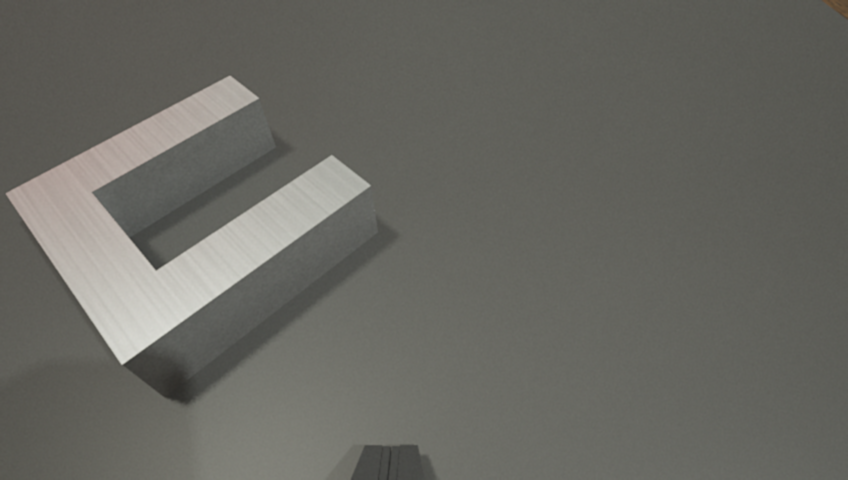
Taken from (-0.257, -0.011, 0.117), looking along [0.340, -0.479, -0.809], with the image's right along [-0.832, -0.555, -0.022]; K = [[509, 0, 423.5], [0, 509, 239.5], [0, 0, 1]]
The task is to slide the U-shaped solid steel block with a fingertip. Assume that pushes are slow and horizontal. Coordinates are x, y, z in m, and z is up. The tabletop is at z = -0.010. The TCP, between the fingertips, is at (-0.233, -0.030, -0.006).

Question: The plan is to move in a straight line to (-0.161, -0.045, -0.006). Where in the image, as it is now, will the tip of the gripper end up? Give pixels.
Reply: (222, 263)

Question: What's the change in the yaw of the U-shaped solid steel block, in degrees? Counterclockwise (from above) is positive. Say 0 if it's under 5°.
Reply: 0

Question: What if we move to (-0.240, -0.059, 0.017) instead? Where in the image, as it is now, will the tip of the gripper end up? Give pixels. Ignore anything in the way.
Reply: (488, 327)
